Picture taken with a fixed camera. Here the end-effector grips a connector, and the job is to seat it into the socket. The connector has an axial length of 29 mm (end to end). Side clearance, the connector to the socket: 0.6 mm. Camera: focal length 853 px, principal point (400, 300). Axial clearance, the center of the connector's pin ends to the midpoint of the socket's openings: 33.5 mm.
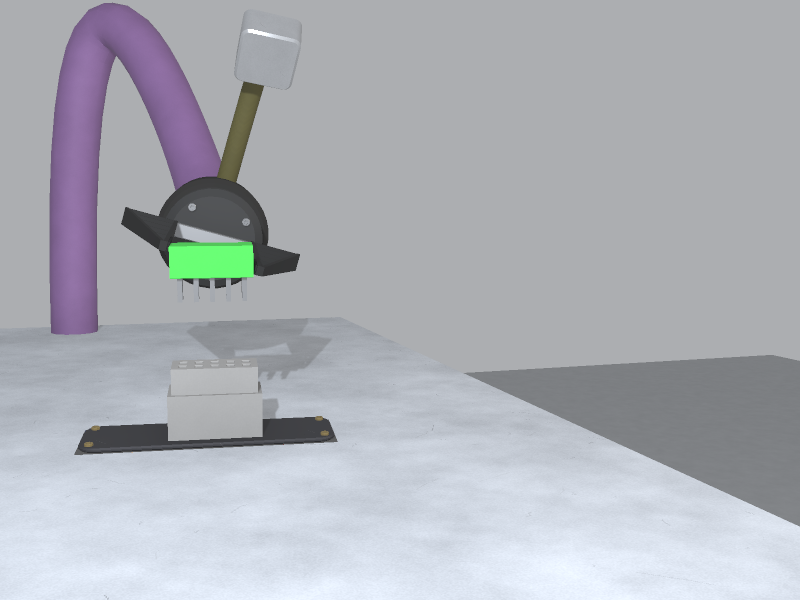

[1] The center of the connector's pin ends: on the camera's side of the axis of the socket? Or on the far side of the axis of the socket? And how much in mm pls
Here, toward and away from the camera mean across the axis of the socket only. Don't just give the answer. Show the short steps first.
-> Leading end at (212, 300), socket at (214, 363)
Gap along the axis ≈ 33.5 mm
Pushed straight in, it lands at (213, 363)
Its miss has a component of 0.1 px away from the camera
Scale that way ≈ 0.47 px/mm
Offset = 0.1 / 0.47 = 0.2 mm
Final answer: far side, 0.2 mm

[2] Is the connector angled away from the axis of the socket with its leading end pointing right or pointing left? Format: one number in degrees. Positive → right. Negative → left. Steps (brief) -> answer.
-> Leading end at (212, 300)
20 mm back along its center line: (211, 261)
If it were straight, that would be at (212, 261)
The difference has a component of 0.3 px left
At about 2.02 px/mm, that's 0.3 / 2.02 = 0.1 mm
Its back end leans asin(0.1 / 20) = 0° that way
Final answer: 0

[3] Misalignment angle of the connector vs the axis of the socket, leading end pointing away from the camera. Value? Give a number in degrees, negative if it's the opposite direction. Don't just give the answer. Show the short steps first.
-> If it were straight, the connector would be seen about 80° from end-on
It's seen about 80° from end-on
Its back end leans 80 - 80 = 0°
Final answer: 0

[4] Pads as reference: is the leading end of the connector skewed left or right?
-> right

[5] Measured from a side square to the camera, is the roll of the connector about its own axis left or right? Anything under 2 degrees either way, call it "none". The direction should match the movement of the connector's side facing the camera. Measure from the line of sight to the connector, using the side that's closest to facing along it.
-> none

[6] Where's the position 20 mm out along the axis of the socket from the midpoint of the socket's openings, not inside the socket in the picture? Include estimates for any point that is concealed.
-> (214, 325)

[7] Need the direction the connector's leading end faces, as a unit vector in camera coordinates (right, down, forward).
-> [-0.01, 0.98, 0.17]
